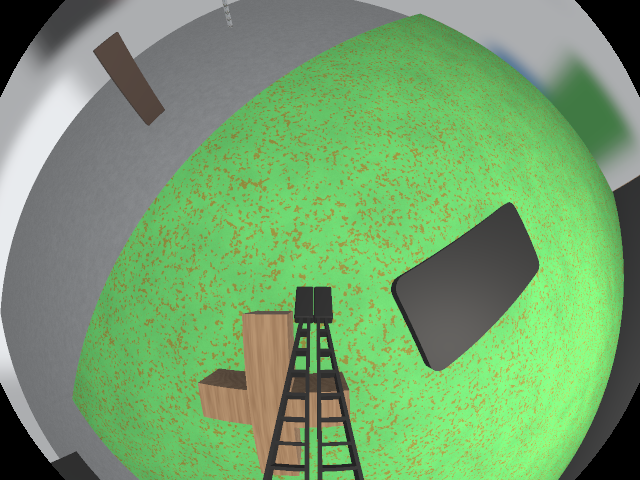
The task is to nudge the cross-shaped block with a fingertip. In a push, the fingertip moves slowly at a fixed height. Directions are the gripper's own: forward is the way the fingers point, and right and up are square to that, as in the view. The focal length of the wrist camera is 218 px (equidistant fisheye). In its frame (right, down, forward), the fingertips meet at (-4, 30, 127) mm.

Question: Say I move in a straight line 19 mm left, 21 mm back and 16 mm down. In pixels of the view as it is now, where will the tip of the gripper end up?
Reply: (280, 333)

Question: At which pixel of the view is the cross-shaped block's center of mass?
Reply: (275, 398)

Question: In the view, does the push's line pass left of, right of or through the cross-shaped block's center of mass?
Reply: Left of it

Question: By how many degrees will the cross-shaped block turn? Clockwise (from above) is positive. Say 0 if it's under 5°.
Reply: -16
